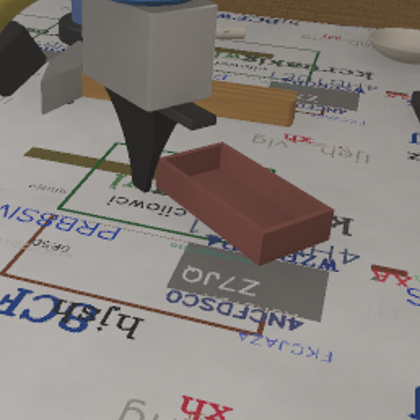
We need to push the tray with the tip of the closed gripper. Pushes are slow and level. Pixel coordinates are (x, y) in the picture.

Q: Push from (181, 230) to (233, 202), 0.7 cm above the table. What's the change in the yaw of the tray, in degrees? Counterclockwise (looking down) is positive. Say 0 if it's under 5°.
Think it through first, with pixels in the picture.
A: In the picture, it goes mostly right.
The center of mass is at (238, 201).
The push's line passes through the center of mass.
Pushing right, through the center of mass, slides it with almost no turn.
Answer: 0
